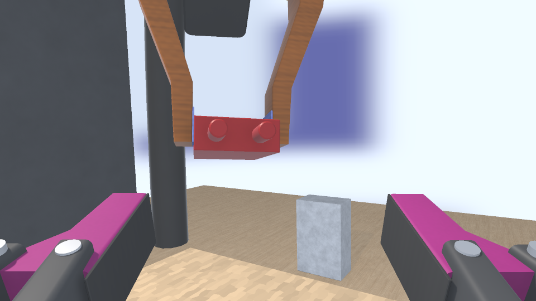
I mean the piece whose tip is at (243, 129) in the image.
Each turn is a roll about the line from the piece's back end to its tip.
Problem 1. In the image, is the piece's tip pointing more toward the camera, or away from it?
toward
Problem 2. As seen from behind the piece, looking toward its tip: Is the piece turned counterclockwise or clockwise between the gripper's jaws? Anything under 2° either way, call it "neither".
neither
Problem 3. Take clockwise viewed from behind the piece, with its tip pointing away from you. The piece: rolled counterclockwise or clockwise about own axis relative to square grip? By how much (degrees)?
counterclockwise, 1°
